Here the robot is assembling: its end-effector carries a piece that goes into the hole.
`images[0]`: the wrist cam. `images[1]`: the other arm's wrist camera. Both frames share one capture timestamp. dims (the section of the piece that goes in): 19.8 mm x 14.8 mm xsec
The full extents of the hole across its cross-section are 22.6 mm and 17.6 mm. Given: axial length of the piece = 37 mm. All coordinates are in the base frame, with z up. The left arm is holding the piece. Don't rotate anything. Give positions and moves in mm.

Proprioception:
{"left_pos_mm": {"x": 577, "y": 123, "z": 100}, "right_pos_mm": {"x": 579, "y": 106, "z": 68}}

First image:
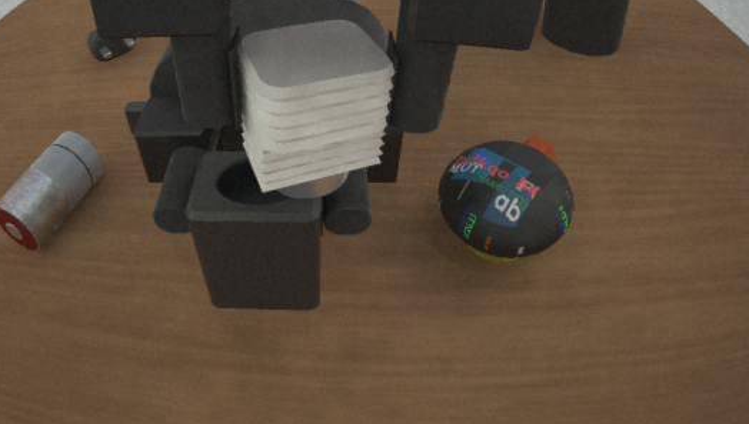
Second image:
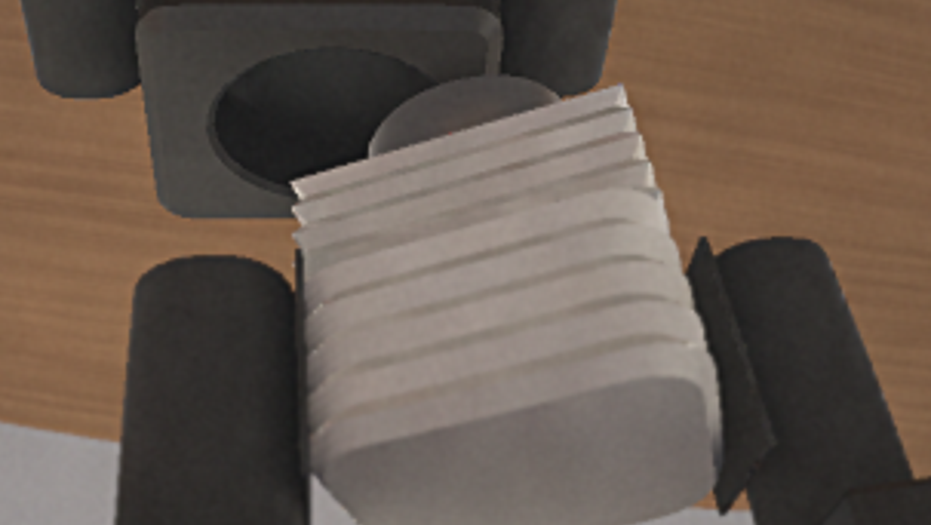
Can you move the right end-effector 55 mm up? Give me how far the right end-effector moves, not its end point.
{"x": 0, "y": 0, "z": 55}
